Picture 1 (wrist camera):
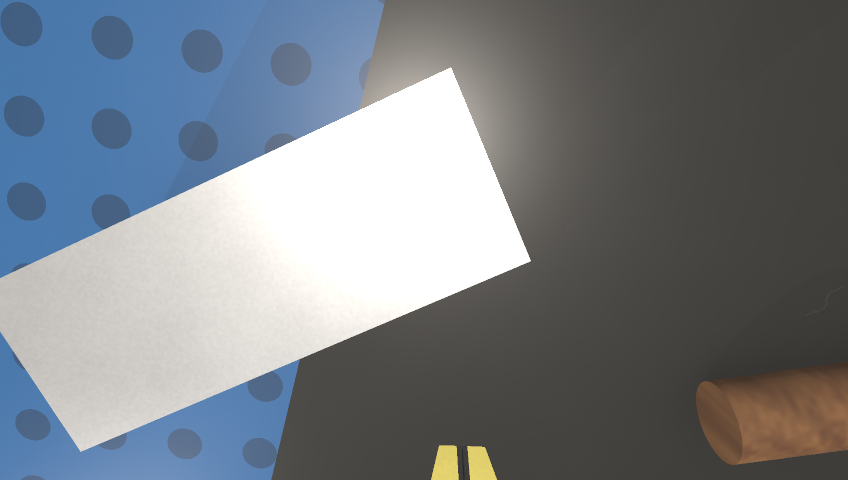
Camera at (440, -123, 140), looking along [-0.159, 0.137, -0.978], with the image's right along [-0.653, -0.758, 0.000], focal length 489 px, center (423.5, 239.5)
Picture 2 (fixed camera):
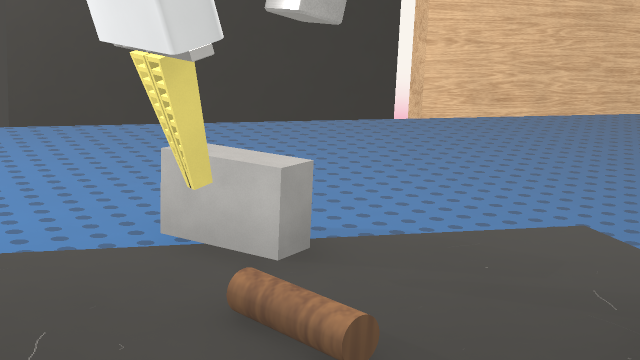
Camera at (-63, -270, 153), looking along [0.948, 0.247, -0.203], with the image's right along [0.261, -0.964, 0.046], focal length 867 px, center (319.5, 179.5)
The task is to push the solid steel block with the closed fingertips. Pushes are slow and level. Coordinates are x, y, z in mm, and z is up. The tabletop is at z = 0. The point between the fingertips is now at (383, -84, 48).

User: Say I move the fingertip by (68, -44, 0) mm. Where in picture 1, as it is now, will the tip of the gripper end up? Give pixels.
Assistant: (404, 69)

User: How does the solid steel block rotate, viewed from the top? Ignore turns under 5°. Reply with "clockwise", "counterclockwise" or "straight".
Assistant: counterclockwise
